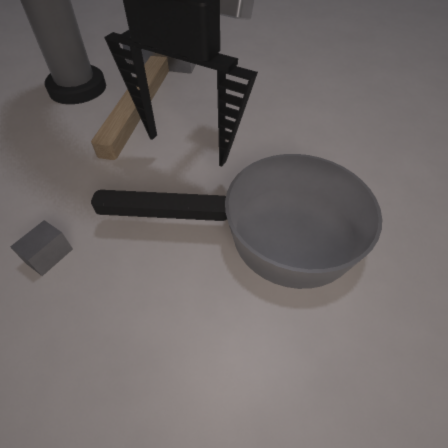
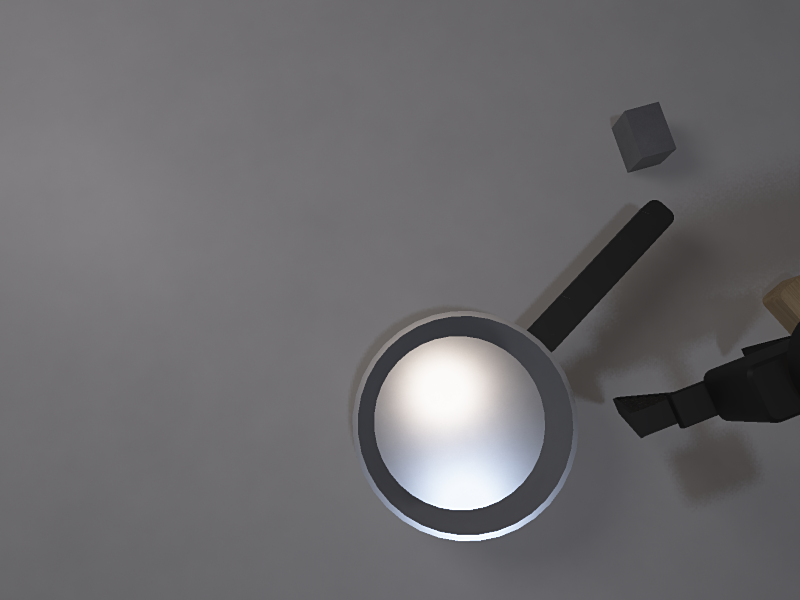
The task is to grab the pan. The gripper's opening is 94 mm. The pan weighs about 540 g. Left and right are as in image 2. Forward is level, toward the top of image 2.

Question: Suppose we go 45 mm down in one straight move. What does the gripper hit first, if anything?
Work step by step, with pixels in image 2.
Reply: Path of the gripper's tip: (682, 380) to (656, 382)
Height above the table: 34 mm to -11 mm
After 34 mm, a finger hits the table at (721, 351).
Answer: The table
